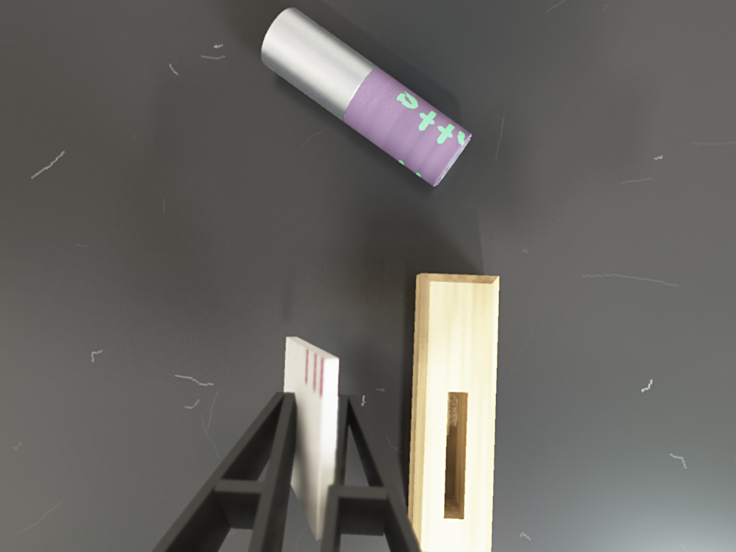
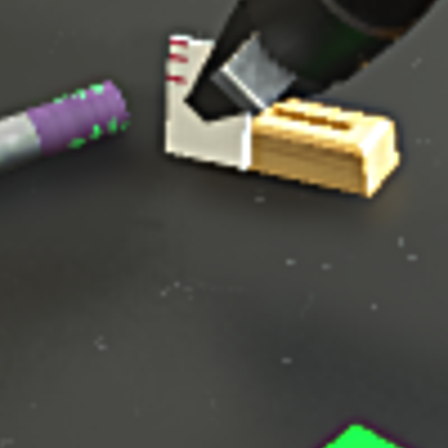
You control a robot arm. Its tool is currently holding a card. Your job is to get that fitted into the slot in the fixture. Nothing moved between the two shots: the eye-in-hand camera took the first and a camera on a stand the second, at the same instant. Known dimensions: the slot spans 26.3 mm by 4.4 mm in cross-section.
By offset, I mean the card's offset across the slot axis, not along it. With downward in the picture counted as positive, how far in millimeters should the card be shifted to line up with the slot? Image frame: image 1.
+13.1 mm

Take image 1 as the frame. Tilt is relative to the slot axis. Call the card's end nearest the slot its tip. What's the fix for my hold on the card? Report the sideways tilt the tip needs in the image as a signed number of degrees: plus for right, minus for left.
20°

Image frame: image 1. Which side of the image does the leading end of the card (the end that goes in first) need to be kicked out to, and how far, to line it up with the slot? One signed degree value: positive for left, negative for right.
-20°

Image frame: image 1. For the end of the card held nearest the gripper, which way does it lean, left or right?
right

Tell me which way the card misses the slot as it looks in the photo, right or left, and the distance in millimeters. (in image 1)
Left, 33.6 millimeters
